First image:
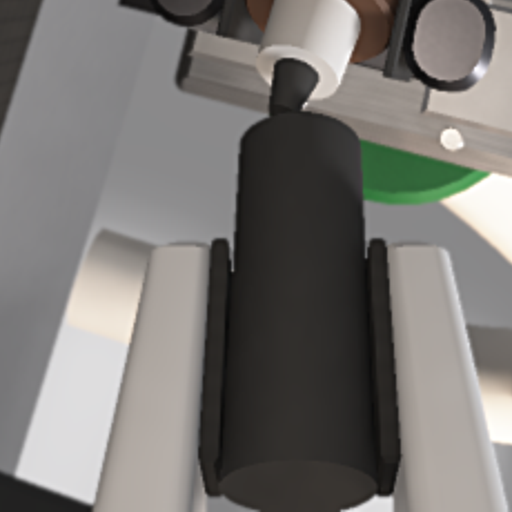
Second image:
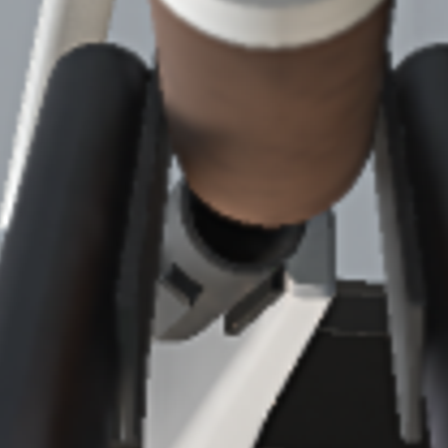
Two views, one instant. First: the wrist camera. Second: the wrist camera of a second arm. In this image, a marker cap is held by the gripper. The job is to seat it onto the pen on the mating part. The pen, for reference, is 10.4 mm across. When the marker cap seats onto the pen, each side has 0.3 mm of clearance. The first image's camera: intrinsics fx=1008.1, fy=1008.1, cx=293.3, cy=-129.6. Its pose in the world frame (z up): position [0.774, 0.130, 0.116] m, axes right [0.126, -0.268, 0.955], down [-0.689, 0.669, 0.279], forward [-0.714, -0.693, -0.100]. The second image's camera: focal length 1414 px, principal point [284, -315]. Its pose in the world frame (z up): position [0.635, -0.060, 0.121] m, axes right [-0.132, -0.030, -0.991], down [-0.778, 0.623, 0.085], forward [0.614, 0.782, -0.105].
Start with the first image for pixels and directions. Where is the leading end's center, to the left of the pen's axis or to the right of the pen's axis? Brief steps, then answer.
Leading end at [300, 145], pen at [282, 113]
Gap along the axis ≈ 1.9 mm
Pushed straight on, it lands at [305, 130]
Its miss has a component of 27.4 px to the right
Scale that way ≈ 9.53 px/mm
Offset = 27.4 / 9.53 = 2.9 mm
=> Right

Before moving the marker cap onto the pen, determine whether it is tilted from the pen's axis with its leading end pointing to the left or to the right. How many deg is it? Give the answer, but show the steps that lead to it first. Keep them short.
Leading end at [300, 145]
30 mm back along its center line: [298, 461]
If it were straight, that would be at [198, 450]
The difference has a component of 97.4 px to the right
At about 12.16 px/mm, that's 97.4 / 12.16 = 8.0 mm
Its back end leans asin(8.0 / 30) = 15° that way, so its leading end points to the left
=> Left, 15 degrees

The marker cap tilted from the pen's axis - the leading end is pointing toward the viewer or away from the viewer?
Away

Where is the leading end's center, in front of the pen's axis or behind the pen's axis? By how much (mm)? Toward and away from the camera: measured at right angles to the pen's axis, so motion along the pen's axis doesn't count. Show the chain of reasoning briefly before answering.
The first image: leading end at [300, 145], pen at [282, 113]
The second image: leading end at [245, 204], pen at [272, 175]
Let g be the gap along the axis, d the offset away from the first image's camera, and s the offset to the right in the first image
s ≈ 2.9 mm
In the first image it looks 2.4 mm out along the axis: 0.86 g + 0.51 d - 0.01 s = 2.4
In the second image it looks 2.6 mm out along the axis: 0.33 g + 0.93 d + 0.17 s = 2.6
Solving: g = 1.9 mm, d = 1.6 mm
=> Behind, 1.6 mm
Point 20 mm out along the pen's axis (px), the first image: [217, 295]
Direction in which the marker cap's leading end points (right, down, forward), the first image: [0.01, -0.66, 0.75]
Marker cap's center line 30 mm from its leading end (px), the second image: [173, 277]
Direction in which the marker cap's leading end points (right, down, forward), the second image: [0.29, -0.56, -0.78]
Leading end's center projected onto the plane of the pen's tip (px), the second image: [245, 198]
